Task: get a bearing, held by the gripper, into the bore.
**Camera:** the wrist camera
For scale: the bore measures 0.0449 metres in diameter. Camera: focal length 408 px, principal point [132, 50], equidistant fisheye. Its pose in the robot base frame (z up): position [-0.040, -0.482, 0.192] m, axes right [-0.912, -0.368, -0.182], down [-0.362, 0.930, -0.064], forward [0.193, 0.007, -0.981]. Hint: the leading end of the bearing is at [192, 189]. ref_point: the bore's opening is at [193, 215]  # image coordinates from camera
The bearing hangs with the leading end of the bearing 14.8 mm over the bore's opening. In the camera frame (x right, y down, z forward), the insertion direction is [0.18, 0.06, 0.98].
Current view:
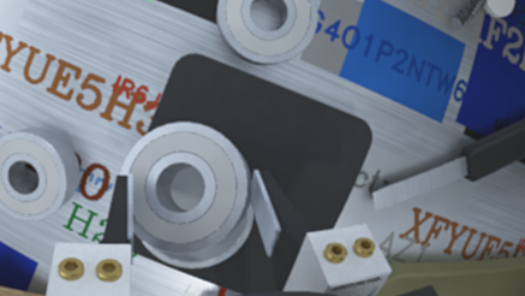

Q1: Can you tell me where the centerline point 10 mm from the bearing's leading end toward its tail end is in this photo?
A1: [186, 188]
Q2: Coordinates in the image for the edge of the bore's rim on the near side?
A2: [199, 163]
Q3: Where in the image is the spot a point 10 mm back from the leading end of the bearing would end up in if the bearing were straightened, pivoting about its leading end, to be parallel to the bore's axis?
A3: [191, 196]
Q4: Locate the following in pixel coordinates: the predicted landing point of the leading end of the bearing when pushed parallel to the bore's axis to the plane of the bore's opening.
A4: [193, 179]
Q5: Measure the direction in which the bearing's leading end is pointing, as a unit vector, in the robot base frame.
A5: [-0.28, 0.20, -0.94]
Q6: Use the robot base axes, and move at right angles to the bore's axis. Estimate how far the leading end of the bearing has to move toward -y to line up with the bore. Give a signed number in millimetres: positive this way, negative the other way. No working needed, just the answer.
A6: -14
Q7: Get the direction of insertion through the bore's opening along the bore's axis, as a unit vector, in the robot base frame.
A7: [0.00, 0.00, -1.00]
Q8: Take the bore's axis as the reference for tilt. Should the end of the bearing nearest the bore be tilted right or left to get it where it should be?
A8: left
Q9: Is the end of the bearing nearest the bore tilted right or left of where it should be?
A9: right
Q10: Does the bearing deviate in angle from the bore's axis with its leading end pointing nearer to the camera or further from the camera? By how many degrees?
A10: further, 16 degrees
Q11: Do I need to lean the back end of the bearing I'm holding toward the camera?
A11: No.
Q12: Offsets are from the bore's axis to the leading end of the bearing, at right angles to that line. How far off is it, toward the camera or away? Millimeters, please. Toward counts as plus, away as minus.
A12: +15 mm
